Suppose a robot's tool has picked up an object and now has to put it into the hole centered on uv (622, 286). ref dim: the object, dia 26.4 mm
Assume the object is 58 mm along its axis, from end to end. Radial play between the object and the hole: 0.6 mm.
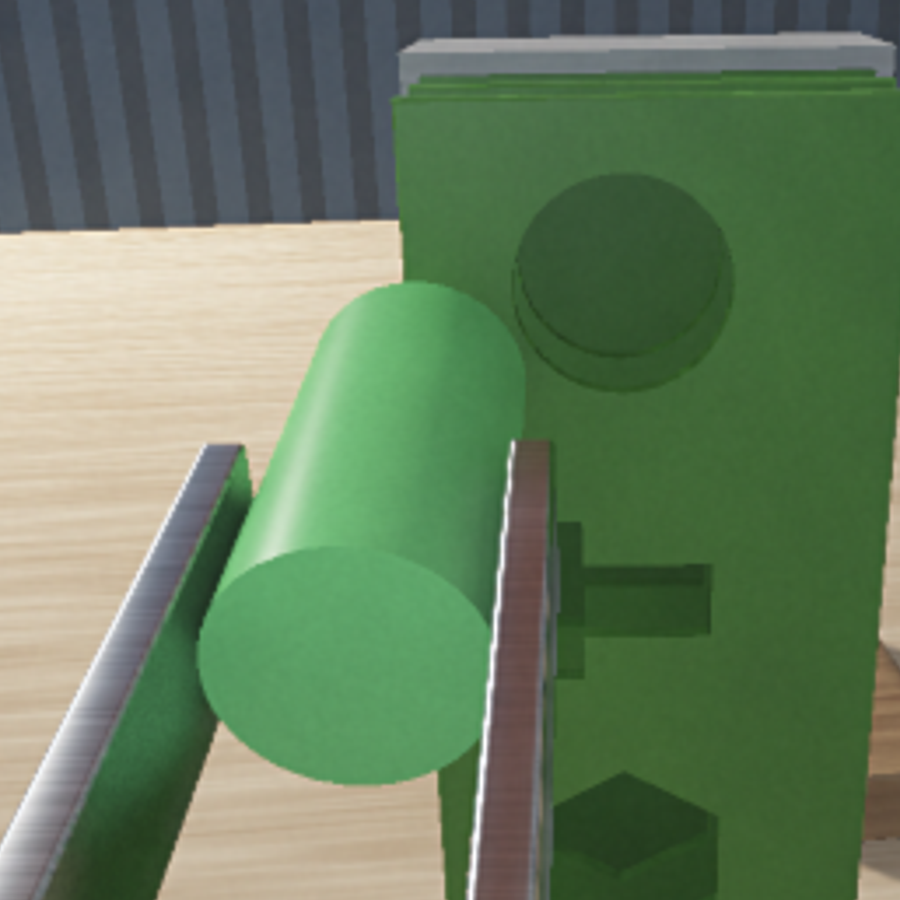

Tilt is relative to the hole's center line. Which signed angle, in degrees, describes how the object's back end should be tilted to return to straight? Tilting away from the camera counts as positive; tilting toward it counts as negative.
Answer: -8°

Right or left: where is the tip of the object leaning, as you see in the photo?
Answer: left

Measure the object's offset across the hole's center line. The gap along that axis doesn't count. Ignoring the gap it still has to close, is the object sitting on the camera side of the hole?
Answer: No

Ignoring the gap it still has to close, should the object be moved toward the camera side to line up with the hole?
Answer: Yes

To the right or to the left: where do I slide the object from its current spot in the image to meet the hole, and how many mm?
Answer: To the right, 22.8 mm

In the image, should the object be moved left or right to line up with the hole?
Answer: Right

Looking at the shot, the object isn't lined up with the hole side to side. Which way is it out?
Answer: Left
